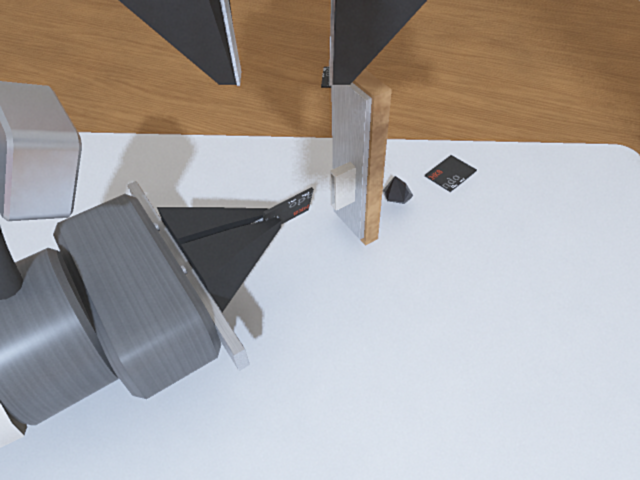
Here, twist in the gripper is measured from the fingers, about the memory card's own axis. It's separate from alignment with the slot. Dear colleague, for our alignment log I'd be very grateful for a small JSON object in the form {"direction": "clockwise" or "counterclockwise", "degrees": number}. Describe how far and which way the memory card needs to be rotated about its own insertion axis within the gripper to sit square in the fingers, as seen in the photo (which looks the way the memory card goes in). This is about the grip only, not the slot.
{"direction": "counterclockwise", "degrees": 17}
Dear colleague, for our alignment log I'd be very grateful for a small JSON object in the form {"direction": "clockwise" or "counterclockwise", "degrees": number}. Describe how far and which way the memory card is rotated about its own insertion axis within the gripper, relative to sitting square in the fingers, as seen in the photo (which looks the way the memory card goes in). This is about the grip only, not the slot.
{"direction": "clockwise", "degrees": 17}
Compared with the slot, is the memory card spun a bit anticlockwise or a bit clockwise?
clockwise
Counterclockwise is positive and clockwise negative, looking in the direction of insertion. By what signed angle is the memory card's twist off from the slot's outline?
-17°
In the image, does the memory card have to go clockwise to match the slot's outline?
No.
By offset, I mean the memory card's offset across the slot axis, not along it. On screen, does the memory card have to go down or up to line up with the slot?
Down
